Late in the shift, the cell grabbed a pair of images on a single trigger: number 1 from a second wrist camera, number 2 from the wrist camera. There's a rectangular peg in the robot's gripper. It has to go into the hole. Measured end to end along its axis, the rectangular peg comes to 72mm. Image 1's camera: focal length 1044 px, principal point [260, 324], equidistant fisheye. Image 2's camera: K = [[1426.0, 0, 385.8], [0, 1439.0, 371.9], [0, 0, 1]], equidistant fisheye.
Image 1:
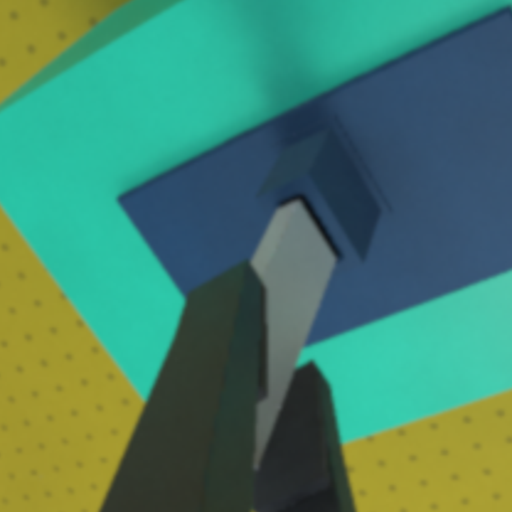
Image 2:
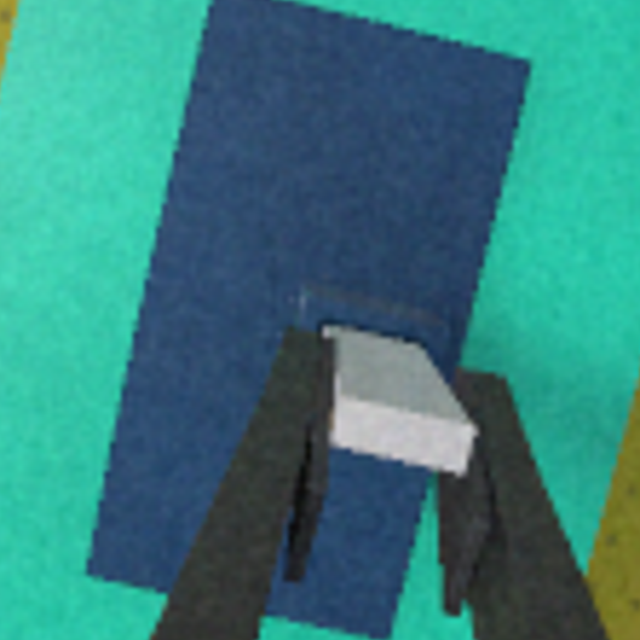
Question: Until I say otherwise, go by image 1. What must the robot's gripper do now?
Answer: It's lined up and straight, so push it straight in.
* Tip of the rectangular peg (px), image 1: [306, 235]
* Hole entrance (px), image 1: [309, 231]
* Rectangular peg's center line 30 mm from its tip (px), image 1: [275, 306]
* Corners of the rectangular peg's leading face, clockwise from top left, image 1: [276, 210], [298, 200], [336, 260], [314, 269]
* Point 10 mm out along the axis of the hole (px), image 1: [299, 252]
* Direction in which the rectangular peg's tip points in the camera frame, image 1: [0.25, -0.55, 0.80]
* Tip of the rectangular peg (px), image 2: [370, 352]
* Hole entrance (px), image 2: [369, 352]
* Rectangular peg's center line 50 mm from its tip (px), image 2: [390, 403]
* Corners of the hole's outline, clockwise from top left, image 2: [323, 321], [423, 345], [414, 383], [314, 360]
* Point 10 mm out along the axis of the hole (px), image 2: [372, 361]
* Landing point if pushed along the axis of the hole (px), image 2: [369, 350]
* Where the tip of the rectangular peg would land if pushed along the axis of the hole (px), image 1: [308, 231]
